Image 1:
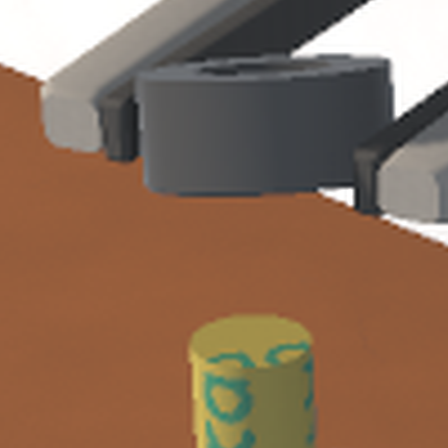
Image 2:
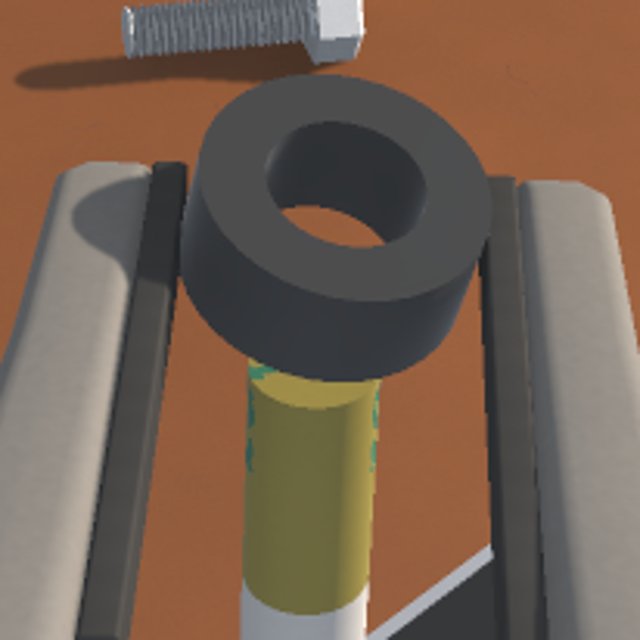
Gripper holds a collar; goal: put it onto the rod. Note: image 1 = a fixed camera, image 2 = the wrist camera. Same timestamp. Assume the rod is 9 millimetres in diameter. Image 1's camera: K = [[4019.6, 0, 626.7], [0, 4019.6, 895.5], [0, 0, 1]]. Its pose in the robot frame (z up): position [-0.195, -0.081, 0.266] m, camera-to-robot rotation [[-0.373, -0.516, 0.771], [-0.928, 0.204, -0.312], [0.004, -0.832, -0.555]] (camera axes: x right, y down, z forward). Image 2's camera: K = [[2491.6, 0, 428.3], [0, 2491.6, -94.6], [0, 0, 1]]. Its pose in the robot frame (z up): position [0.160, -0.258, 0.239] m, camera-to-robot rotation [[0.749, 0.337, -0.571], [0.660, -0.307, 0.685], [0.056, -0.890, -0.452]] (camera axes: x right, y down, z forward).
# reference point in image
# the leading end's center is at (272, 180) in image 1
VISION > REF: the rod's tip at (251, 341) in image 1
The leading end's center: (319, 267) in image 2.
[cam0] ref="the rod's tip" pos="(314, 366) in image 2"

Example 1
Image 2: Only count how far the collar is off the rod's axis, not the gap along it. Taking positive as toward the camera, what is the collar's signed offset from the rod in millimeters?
+4 mm

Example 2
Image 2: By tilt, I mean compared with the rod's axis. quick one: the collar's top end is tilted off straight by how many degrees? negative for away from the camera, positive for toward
+14°

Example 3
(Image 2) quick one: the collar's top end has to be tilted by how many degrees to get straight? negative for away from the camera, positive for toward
-14°

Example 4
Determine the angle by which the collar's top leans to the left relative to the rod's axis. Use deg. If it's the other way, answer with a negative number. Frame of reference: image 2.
-10
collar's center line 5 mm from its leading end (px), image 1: (266, 112)
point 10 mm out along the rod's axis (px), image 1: (244, 216)
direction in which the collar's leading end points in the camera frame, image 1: [0.05, 0.96, 0.29]
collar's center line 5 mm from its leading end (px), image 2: (336, 216)
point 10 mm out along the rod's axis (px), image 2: (319, 244)
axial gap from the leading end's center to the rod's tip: 11 mm
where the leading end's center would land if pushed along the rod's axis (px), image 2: (313, 405)
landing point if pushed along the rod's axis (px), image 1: (278, 318)

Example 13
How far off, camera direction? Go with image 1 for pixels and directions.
4 mm too far from the camera.

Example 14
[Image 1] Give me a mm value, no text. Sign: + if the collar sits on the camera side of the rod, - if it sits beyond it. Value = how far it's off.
-4
